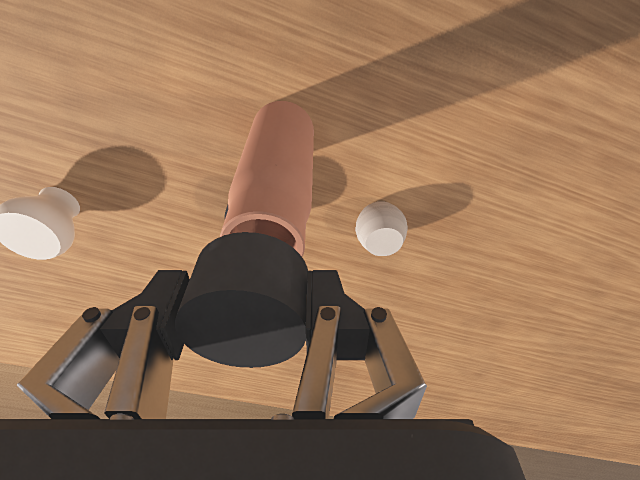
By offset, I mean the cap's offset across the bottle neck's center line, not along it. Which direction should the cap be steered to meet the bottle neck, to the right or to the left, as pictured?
It should be steered to the right.
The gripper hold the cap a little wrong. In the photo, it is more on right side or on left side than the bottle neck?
Left side
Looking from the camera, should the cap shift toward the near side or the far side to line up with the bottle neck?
Far side
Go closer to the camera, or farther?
Farther.
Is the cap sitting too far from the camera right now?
No
